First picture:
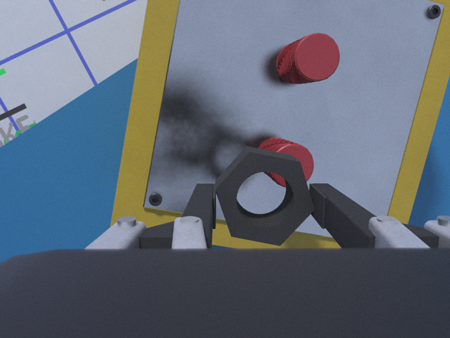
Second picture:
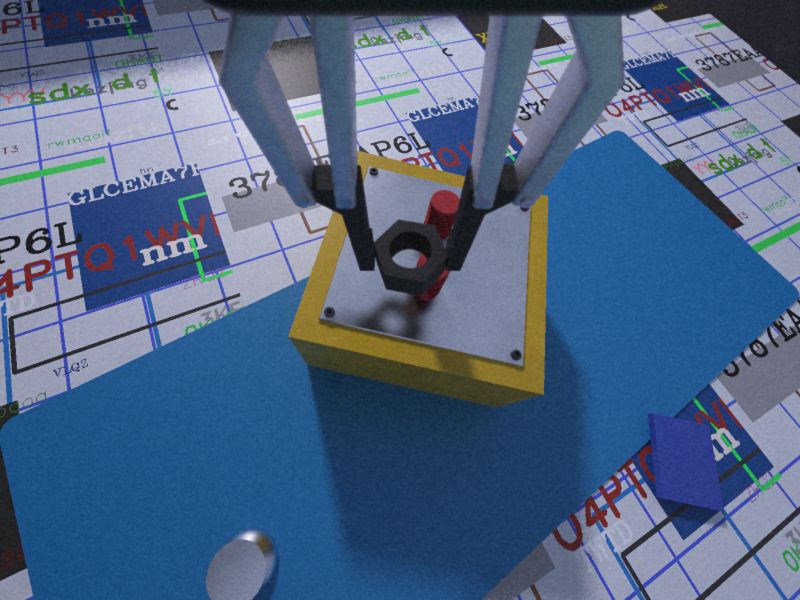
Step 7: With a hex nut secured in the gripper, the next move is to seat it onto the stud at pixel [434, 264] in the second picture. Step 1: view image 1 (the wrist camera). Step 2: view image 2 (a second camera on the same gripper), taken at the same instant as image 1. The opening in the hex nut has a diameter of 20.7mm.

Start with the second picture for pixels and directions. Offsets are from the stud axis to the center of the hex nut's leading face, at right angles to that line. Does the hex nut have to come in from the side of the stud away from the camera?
No
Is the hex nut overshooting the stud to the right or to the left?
left
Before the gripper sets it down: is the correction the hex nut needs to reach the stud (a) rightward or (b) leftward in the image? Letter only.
a
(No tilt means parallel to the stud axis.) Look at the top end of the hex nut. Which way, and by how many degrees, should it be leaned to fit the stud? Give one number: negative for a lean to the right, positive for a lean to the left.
-6°
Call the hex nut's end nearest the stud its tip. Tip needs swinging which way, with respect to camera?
Toward the camera.
